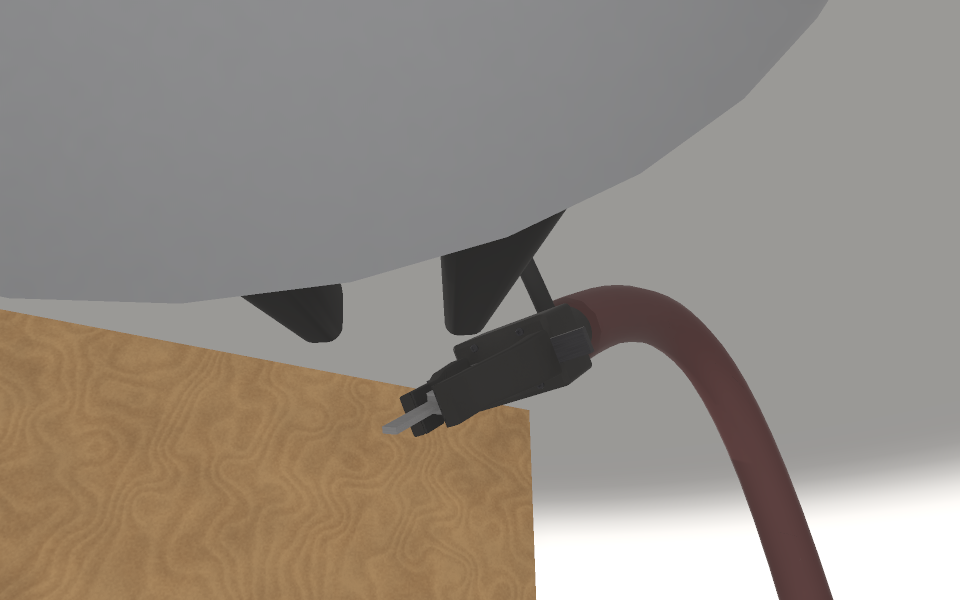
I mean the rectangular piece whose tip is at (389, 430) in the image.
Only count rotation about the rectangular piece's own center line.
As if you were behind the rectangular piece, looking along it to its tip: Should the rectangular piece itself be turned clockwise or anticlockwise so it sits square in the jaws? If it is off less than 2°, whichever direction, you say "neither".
Clockwise
